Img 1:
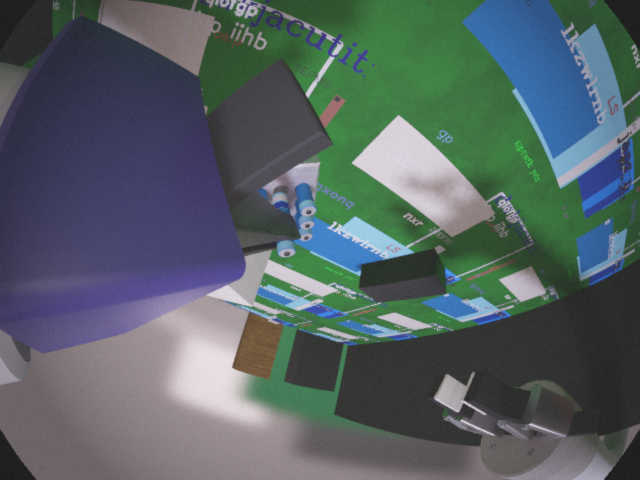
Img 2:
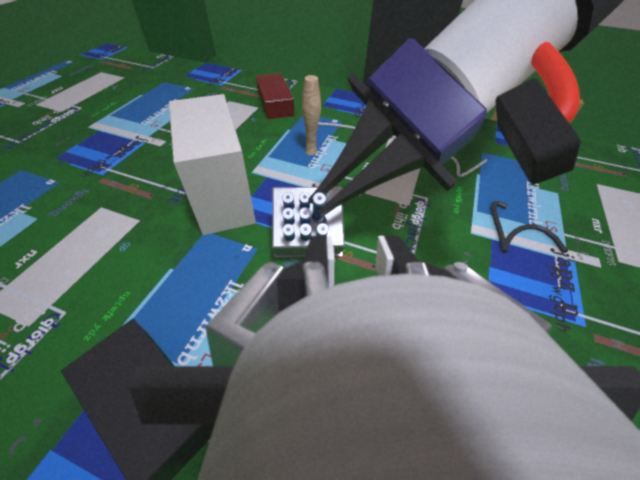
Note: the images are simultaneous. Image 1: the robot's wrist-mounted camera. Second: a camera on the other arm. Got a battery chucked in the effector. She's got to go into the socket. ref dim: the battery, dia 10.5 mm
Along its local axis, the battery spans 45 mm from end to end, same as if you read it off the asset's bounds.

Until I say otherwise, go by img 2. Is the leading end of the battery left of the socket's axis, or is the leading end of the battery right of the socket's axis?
Left
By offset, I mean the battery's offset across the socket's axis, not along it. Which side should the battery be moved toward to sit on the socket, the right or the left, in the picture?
right
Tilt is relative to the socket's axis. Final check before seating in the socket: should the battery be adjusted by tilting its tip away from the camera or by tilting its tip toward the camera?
It should be adjusted by tilting its tip 2.2° away from the camera.
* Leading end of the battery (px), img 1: (279, 197)
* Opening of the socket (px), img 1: (281, 191)
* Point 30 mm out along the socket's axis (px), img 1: (287, 226)
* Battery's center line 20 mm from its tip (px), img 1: (282, 220)
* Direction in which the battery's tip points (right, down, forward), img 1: [-0.19, -0.83, 0.52]
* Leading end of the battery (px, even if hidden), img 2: (317, 217)
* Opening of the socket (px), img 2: (321, 219)
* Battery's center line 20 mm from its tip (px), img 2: (318, 209)
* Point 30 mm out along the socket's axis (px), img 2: (322, 209)
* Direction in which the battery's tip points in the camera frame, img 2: [-0.04, 0.29, 0.96]
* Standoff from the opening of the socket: 2.6 mm
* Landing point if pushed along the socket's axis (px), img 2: (317, 218)
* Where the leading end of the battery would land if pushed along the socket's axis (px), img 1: (279, 194)
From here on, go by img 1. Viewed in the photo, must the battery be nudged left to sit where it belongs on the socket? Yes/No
No
